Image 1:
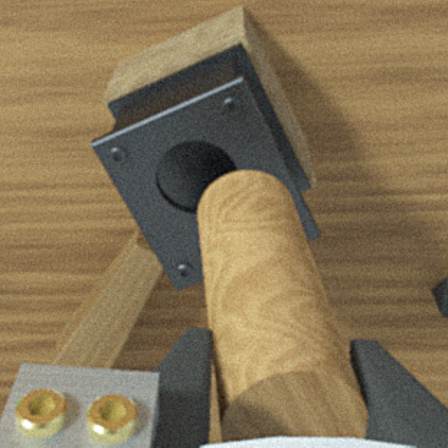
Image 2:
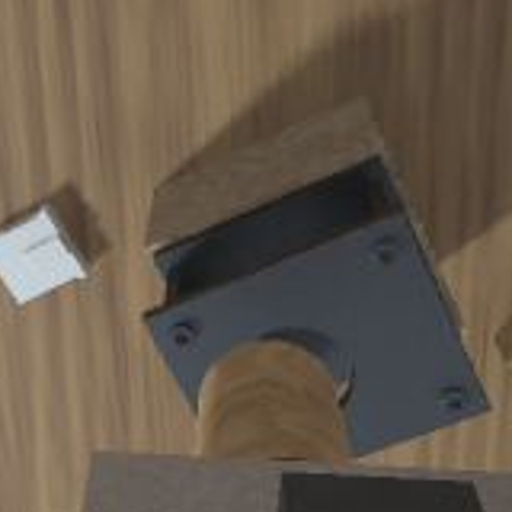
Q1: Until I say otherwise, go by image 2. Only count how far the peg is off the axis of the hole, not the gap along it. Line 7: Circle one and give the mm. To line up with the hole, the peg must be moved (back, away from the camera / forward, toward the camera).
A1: Back, away from the camera, 13 mm
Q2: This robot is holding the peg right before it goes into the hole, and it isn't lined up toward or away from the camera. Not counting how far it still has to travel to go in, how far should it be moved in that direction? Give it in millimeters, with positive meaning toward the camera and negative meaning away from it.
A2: -13 mm
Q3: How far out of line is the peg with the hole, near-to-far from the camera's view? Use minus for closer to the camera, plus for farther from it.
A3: -13 mm
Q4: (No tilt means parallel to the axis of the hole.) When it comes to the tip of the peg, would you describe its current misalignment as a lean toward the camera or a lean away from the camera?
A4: Away
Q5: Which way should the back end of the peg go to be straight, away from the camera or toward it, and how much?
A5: Away from the camera, 6 degrees.
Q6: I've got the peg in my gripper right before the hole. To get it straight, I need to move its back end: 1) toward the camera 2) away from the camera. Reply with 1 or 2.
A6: 2
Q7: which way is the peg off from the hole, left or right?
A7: left
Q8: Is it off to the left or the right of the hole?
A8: left
